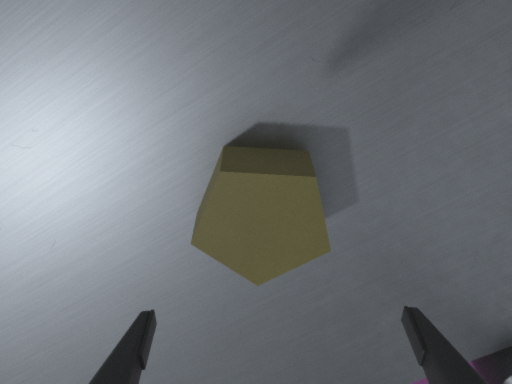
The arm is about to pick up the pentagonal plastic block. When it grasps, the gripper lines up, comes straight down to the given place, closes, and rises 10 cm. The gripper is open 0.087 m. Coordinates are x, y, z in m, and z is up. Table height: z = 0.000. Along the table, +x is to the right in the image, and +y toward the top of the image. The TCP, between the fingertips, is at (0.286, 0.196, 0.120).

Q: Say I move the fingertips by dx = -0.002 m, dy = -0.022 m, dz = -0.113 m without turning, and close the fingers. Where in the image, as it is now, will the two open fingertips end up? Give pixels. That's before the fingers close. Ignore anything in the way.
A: (193, 202) and (335, 200)

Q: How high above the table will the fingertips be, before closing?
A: 0.007 m

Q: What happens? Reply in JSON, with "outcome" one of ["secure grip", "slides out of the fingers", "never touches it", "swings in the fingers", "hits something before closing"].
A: {"outcome": "secure grip"}

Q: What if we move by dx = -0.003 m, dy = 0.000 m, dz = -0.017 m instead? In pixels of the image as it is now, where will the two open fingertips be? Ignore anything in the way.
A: (155, 283) and (380, 280)

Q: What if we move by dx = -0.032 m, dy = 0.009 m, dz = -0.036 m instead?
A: (94, 236) and (303, 234)
